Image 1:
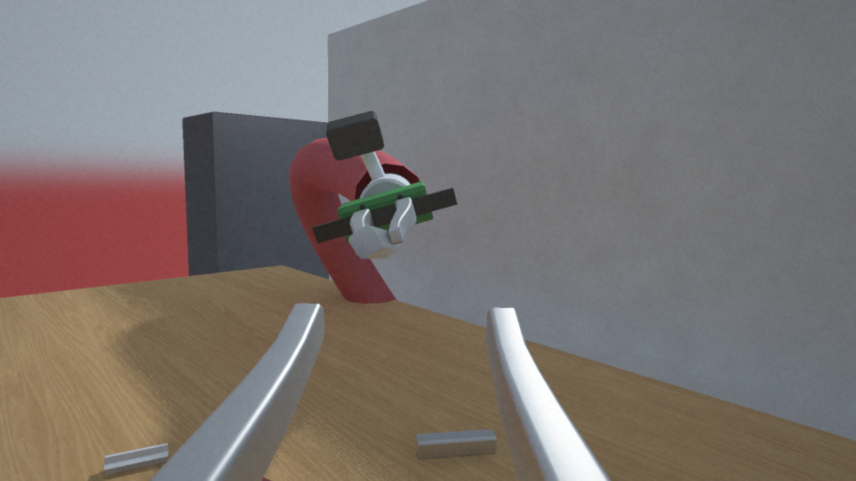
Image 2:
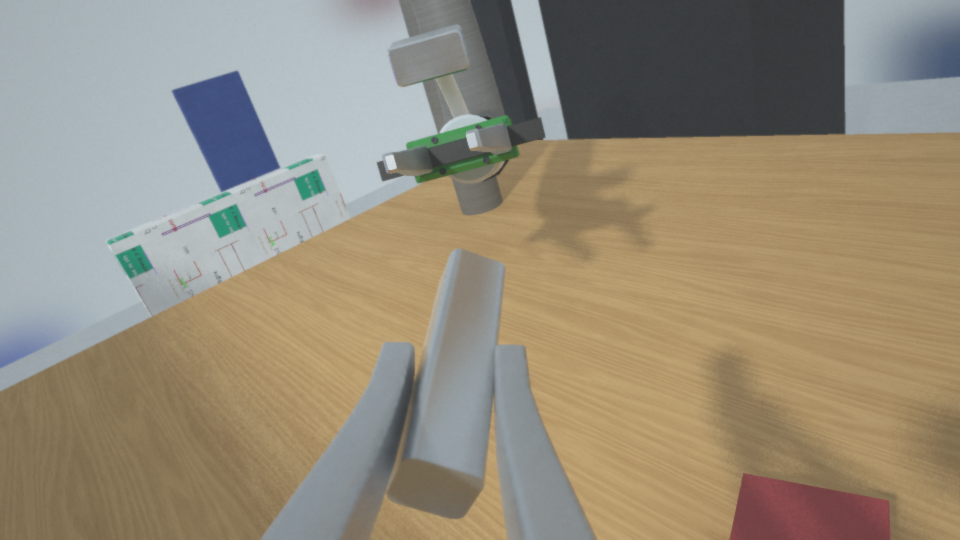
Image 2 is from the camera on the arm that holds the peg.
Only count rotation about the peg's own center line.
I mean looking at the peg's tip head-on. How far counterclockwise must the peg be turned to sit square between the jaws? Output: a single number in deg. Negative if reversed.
-19
